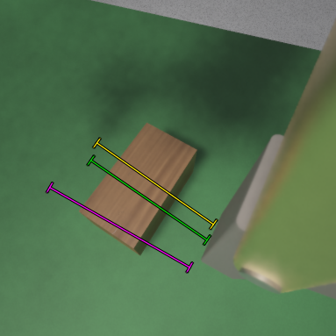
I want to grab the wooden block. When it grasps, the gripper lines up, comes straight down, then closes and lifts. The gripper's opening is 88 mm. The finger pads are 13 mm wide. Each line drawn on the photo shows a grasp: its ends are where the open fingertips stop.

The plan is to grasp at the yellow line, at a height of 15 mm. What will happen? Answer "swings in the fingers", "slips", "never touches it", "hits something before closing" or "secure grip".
secure grip
